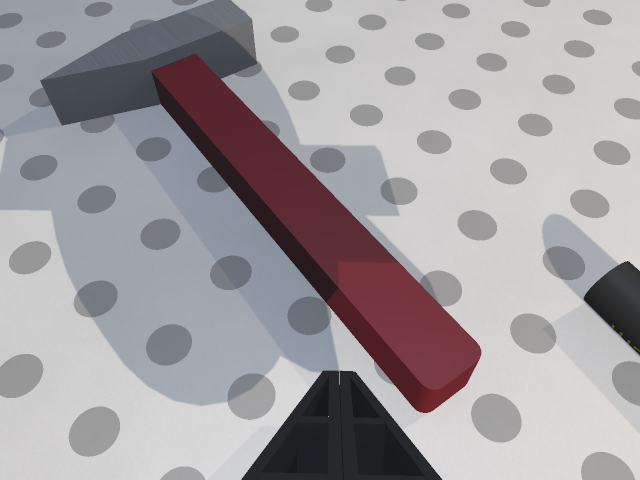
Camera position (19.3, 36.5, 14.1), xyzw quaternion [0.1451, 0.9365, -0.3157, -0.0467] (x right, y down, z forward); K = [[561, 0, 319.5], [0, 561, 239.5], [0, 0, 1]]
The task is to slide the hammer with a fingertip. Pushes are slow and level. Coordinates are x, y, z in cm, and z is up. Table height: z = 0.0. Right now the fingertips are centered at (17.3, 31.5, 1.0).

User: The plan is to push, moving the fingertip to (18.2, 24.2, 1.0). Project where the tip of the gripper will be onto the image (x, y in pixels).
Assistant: (238, 186)

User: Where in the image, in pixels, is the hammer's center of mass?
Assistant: (181, 71)

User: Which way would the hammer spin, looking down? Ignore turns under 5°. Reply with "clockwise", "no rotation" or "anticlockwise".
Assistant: no rotation
